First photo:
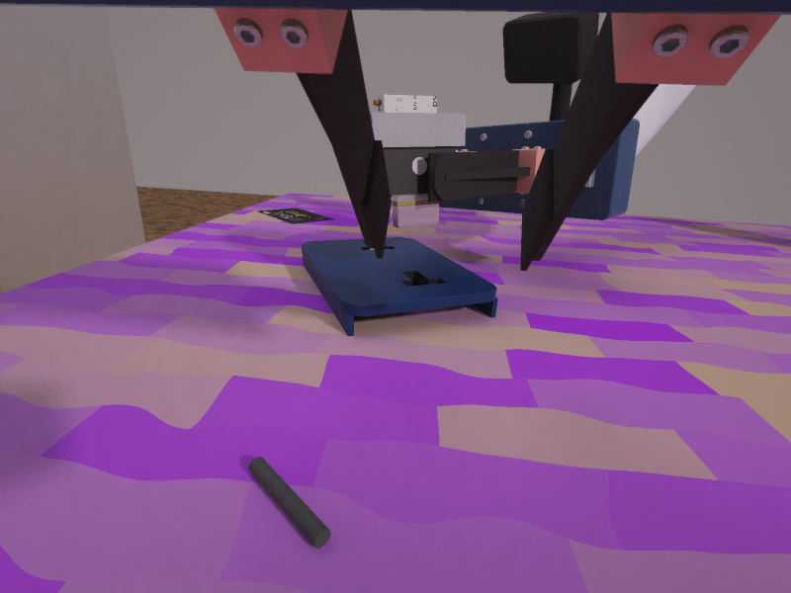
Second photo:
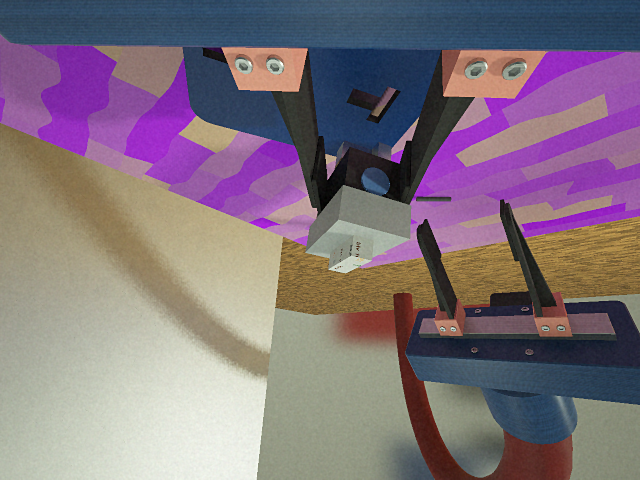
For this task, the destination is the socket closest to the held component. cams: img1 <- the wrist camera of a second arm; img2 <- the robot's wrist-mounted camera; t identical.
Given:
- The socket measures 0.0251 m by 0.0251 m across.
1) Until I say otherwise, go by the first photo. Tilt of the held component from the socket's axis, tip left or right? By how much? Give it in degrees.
Right, 5 degrees
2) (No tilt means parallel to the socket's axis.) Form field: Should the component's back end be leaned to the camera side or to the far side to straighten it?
The back end should be leaned 3° to the camera side.
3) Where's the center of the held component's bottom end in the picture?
[409, 223]
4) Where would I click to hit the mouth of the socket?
[417, 277]
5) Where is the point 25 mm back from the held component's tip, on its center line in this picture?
[408, 177]
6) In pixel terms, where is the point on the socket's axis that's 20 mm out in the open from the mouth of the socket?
[420, 244]
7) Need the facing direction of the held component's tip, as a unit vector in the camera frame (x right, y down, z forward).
[0.03, 0.95, 0.31]
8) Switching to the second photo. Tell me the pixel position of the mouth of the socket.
[369, 102]
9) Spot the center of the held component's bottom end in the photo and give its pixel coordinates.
[360, 151]
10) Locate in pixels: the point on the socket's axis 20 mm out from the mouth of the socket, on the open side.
[370, 129]
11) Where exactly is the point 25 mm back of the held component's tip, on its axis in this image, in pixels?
[356, 191]
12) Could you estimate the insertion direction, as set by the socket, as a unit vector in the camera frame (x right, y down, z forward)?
[0.05, -0.93, 0.37]
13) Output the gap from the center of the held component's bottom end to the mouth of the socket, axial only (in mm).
32 mm
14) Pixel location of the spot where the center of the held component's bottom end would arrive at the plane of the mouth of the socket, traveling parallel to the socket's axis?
[360, 108]
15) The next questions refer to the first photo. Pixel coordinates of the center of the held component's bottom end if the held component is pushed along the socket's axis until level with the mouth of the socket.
[406, 277]
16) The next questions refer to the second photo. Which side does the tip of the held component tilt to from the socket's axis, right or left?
Right
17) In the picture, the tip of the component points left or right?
right
